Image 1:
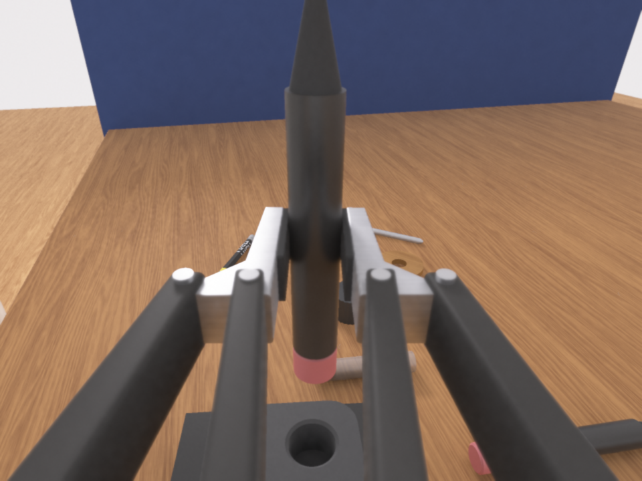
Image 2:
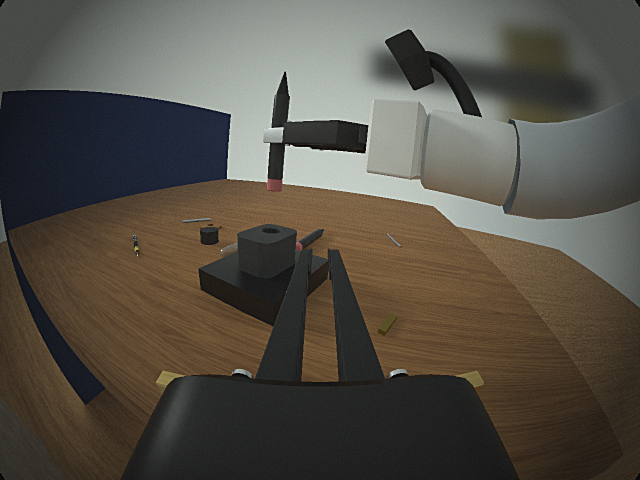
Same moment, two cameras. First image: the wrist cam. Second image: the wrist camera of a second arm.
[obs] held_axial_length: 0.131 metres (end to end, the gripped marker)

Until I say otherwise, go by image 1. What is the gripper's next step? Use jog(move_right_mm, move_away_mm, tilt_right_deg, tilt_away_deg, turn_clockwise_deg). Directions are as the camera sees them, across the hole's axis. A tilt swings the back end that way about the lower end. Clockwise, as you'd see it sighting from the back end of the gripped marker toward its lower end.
jog(-1.2, 0.1, 0, 0, 0)
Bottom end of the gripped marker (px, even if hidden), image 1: (314, 369)
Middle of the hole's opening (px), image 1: (312, 442)
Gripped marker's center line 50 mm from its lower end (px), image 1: (315, 258)
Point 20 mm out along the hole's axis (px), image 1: (311, 411)
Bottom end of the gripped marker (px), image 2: (274, 190)
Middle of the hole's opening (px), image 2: (271, 230)
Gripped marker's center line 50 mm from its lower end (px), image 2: (277, 143)
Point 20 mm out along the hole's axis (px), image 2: (272, 212)
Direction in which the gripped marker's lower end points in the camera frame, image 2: [-0.09, 0.94, 0.32]
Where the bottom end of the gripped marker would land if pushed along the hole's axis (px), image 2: (272, 230)
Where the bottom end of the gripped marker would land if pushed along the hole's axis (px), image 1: (314, 442)
